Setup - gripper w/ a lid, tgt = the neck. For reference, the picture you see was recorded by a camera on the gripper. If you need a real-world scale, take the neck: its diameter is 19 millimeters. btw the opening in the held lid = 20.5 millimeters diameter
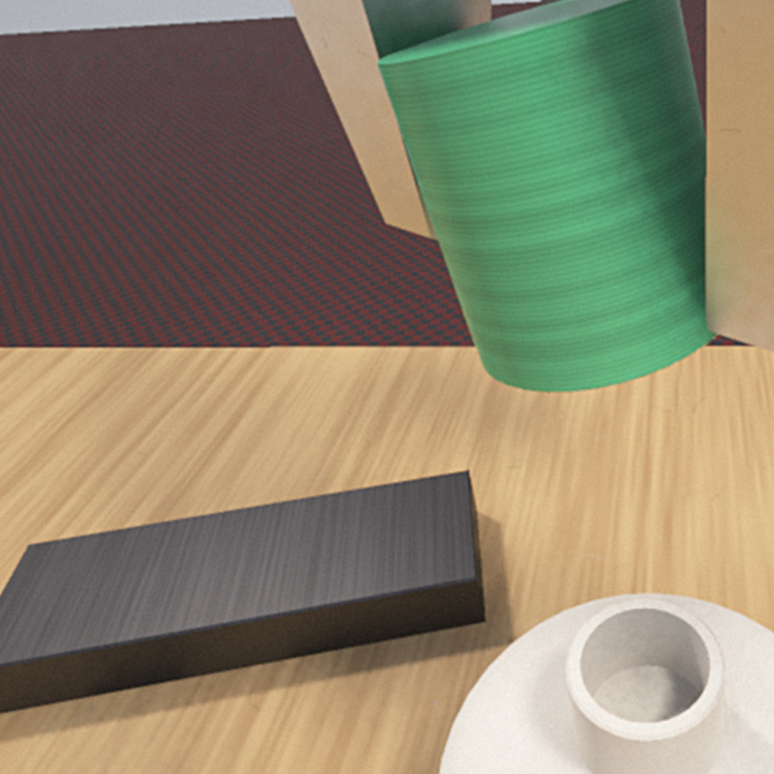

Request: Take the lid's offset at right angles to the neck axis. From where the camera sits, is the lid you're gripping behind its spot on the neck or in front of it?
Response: Behind

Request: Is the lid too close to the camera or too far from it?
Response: Too far

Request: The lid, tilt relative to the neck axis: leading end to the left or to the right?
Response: Right

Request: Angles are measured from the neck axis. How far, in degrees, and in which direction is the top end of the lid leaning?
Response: 10° to the left

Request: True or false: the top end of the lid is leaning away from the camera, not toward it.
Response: True
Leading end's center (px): [606, 323]
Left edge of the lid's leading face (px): [482, 351]
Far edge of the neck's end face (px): [640, 597]
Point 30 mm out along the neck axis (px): [634, 472]
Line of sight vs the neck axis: 36°
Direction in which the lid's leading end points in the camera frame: [0.25, 0.88, 0.40]
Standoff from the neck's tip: 44.9 mm
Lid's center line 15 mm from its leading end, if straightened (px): [596, 176]
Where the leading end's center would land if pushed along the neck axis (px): [627, 628]
